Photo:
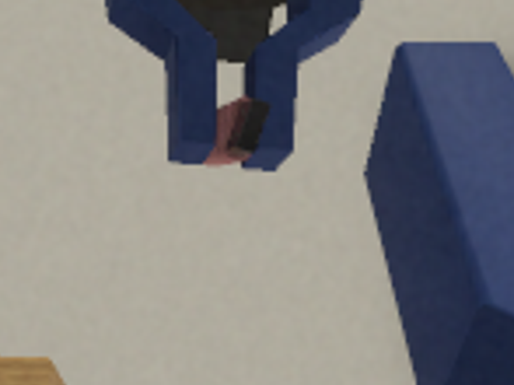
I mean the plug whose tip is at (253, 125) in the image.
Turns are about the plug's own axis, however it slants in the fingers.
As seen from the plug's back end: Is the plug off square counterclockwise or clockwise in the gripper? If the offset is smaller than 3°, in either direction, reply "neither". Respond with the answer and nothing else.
Counterclockwise

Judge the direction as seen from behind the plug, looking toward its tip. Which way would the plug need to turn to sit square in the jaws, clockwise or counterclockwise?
Clockwise

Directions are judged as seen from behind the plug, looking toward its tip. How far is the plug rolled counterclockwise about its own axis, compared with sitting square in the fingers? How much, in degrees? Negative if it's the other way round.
16

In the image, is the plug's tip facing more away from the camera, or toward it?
Toward

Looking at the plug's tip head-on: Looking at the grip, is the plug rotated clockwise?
Yes
